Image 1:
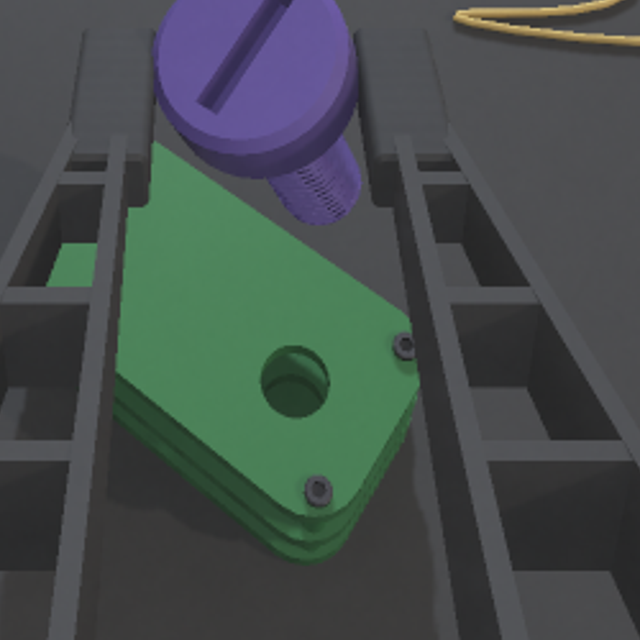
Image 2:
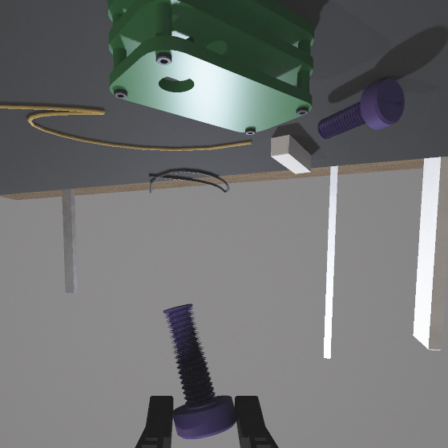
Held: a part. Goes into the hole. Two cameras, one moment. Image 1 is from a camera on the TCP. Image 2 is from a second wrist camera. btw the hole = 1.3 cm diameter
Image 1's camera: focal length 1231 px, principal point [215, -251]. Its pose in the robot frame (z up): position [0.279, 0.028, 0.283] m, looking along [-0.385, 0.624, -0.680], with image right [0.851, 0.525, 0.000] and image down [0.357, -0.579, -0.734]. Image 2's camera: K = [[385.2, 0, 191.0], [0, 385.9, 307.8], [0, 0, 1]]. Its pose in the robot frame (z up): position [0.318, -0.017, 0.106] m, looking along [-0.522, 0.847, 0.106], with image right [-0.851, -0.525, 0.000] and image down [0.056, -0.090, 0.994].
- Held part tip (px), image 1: [319, 184]
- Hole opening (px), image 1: [294, 380]
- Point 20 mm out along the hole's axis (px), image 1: [299, 337]
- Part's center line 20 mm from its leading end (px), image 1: [291, 133]
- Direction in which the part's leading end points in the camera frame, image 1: [0.24, 0.60, 0.77]
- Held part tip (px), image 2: [177, 307]
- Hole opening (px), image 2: [176, 84]
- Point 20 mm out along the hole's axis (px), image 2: [176, 142]
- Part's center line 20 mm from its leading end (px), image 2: [190, 359]
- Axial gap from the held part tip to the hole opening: 80.5 mm
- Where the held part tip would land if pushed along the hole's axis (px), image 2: [176, 80]
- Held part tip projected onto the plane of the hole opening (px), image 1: [294, 399]
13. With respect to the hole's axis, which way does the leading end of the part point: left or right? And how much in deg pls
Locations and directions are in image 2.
Left, 14 degrees
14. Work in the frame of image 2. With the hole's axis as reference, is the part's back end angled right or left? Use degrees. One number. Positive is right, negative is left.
14
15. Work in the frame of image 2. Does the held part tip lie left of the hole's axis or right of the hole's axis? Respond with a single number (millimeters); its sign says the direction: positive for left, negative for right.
-0.1
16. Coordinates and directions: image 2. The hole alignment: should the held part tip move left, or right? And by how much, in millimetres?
Left, 0.1 mm
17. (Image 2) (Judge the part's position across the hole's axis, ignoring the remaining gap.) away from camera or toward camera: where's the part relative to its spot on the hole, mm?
toward camera, 3.2 mm
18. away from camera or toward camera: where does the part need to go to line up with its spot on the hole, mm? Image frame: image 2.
away from camera, 3.2 mm
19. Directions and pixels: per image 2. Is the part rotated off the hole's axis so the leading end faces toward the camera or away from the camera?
Away
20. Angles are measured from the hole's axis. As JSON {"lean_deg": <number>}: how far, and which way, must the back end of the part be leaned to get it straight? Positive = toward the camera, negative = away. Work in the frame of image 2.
{"lean_deg": -10}
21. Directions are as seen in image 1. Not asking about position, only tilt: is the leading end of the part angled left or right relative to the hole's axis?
Right
